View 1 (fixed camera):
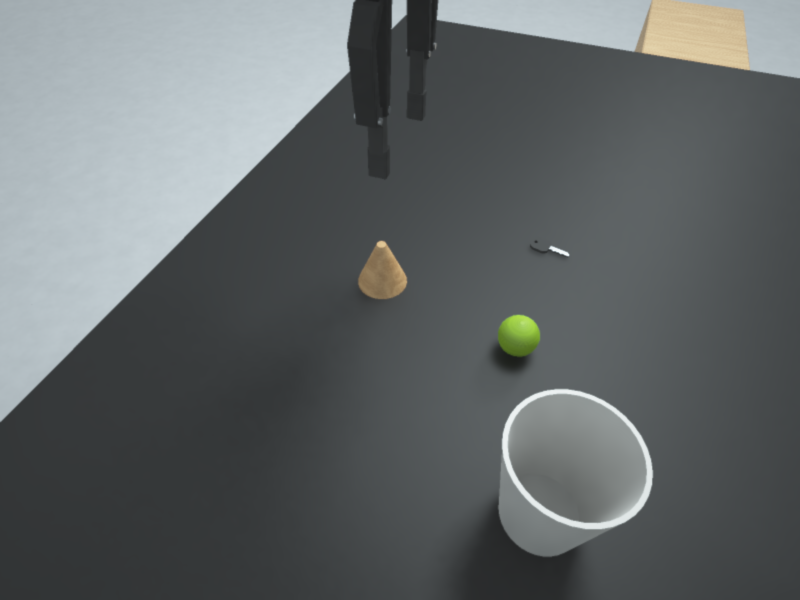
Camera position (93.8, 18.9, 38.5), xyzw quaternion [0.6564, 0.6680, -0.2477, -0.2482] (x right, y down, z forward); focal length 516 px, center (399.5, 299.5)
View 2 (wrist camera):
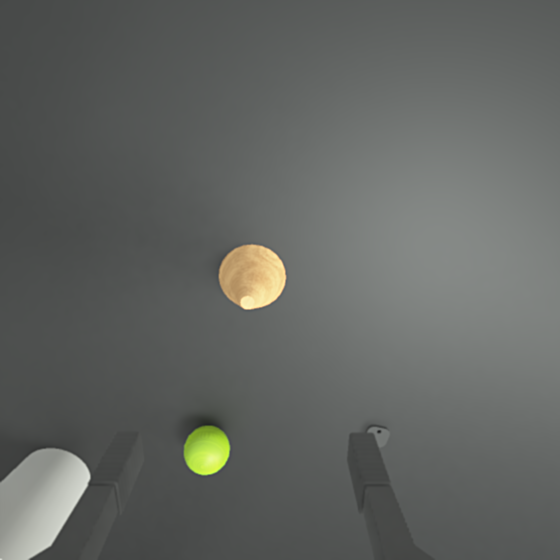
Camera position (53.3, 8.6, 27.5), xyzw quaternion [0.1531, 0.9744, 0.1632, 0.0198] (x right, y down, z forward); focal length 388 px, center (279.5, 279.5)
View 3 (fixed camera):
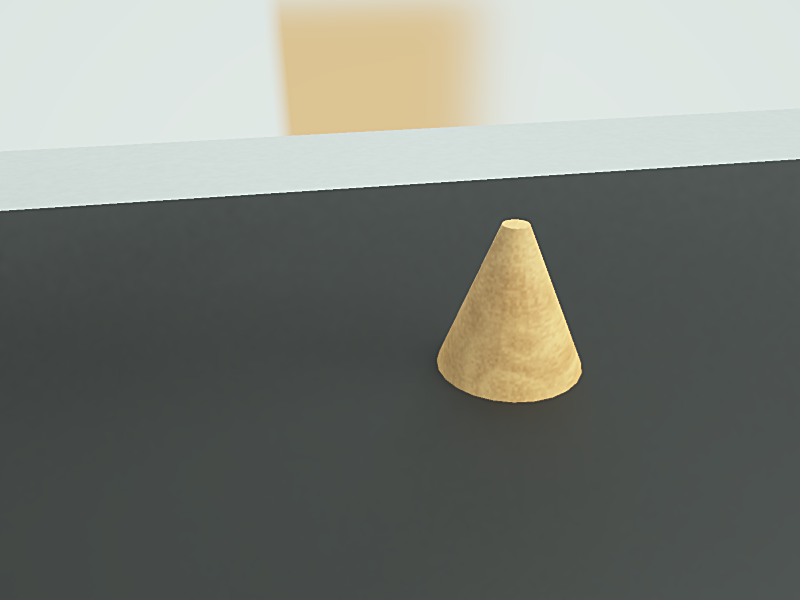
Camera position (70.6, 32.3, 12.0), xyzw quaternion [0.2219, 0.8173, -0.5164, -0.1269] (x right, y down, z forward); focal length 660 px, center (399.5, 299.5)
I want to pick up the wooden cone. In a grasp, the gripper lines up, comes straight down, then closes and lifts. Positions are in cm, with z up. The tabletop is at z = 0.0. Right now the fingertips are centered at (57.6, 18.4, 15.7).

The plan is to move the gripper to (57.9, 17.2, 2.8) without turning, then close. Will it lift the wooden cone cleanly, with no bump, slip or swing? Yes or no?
Yes

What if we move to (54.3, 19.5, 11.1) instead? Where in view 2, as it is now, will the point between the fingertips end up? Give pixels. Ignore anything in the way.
(324, 378)

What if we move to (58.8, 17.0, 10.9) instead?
(221, 358)

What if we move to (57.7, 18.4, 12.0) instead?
(251, 388)

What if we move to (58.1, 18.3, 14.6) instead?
(235, 427)
